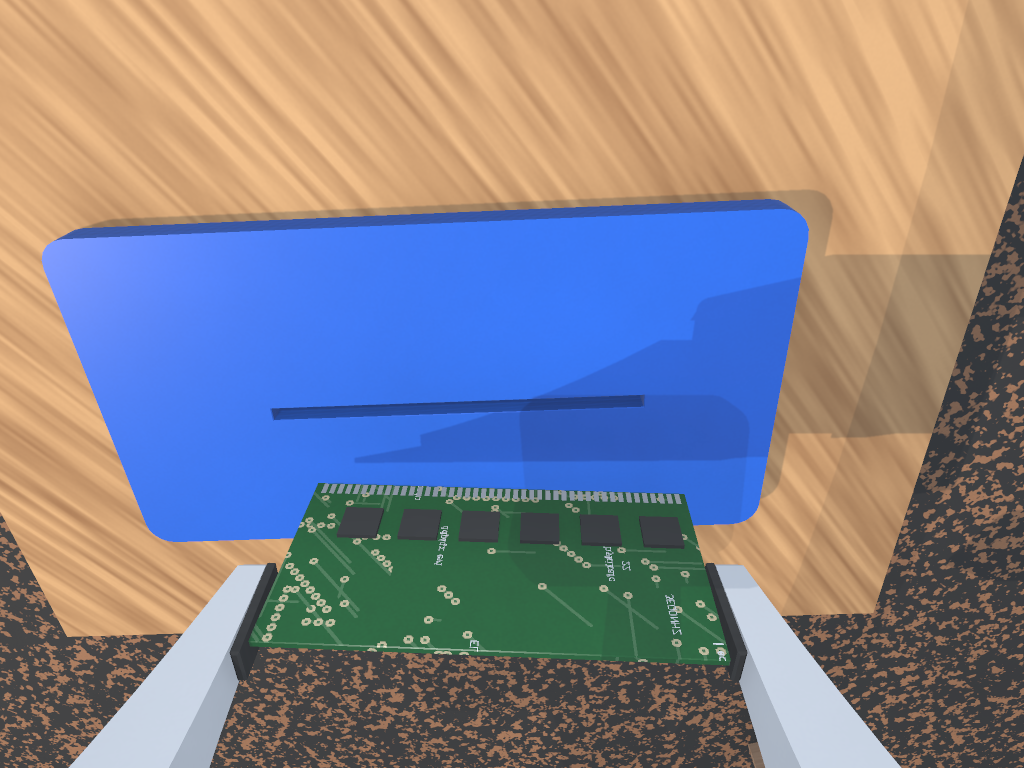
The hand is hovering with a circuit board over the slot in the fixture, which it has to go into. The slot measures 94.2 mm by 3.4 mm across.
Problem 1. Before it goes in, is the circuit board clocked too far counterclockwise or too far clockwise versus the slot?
clockwise
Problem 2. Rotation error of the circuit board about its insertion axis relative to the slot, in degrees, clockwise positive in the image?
+2
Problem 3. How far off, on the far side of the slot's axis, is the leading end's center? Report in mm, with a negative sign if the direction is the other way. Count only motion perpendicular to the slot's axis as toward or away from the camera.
17
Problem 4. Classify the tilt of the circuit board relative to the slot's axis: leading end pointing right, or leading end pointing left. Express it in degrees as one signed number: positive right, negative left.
3
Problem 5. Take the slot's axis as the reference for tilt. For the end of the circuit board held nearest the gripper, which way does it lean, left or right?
left
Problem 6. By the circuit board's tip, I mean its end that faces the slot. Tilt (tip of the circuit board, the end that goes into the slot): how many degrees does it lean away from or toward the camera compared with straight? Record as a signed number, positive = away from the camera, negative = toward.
-2°
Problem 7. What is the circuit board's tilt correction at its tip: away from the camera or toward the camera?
The tip needs 2° away from the camera.
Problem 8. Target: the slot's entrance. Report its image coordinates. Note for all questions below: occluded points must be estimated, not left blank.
[457, 408]
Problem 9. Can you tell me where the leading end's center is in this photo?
[499, 490]
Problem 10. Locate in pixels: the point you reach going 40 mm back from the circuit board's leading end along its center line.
[488, 618]
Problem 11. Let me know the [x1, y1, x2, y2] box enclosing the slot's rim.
[273, 395, 642, 420]
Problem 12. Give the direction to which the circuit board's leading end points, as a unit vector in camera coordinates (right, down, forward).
[0.05, -0.52, 0.86]
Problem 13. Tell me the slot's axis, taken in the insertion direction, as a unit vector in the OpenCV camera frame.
[0.00, -0.50, 0.87]
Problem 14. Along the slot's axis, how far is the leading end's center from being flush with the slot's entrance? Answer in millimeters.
10 mm
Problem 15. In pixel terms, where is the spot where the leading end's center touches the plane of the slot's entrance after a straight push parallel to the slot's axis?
[499, 465]
